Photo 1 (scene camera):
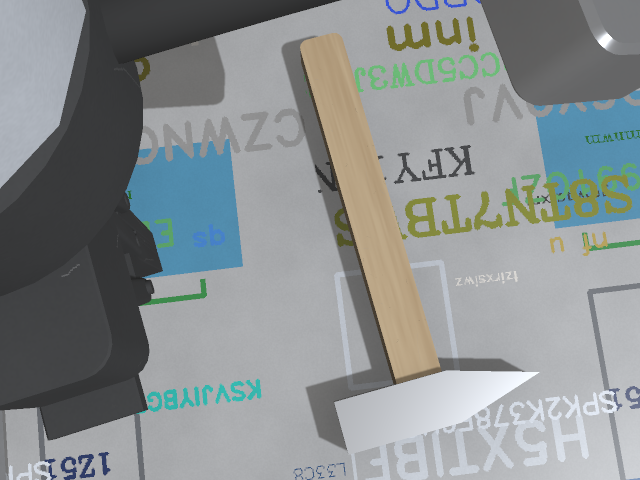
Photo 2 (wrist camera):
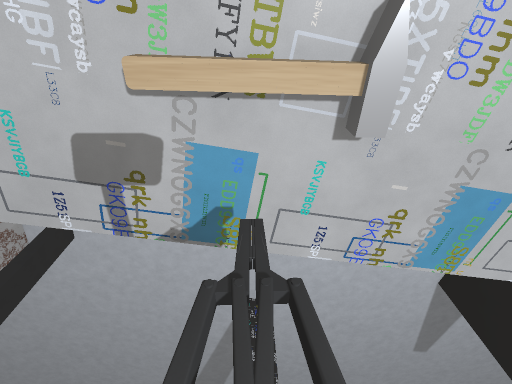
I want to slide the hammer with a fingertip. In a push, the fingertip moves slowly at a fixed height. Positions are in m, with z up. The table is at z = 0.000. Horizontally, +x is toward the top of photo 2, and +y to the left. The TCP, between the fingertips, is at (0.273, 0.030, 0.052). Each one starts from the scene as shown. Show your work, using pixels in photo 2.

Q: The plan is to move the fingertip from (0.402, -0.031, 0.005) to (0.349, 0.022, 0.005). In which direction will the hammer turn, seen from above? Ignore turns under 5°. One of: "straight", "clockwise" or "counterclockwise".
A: Center of mass: (362, 83)
Path: (351, 3) to (261, 98)
Looking along the push, its line passes 0.041 m right of the center of mass.
Pushing on the right turns it counterclockwise.
Answer: counterclockwise

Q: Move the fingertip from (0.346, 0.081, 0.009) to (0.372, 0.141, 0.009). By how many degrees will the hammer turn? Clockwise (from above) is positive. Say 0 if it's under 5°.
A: Center of mass: (362, 83)
Path: (177, 103) to (74, 61)
Looking along the push, its line passes 0.061 m left of the center of mass.
The fingertip meets that side 69° from head-on, so it slides along it, and the force ends up near the center of mass.
Answer: 0

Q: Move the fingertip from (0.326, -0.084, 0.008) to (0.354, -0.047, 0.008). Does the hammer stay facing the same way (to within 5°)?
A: Center of mass: (362, 83)
Path: (404, 130) to (362, 90)
Looking along the push, its line passes 0.003 m left of the center of mass.
The fingertip meets that side 36° from head-on, so it slides along it, and the force ends up left of the center of mass.
That turns it clockwise.
Answer: No.

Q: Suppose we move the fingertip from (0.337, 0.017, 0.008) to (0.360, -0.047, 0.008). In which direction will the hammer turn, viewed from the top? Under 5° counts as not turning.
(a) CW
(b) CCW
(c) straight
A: Center of mass: (362, 83)
Path: (269, 115) to (363, 80)
Looking along the push, its line passes 0.001 m left of the center of mass.
The fingertip meets that side 68° from head-on, so it slides along it, and the force ends up left of the center of mass.
That turns it clockwise.
Answer: a

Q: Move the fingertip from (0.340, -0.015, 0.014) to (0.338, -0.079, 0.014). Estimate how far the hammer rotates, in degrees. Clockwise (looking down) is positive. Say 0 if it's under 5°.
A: Center of mass: (362, 83)
Path: (315, 113) to (405, 115)
Looking along the push, its line passes 0.020 m right of the center of mass.
Pushing on the right turns it counterclockwise.
Answer: -48
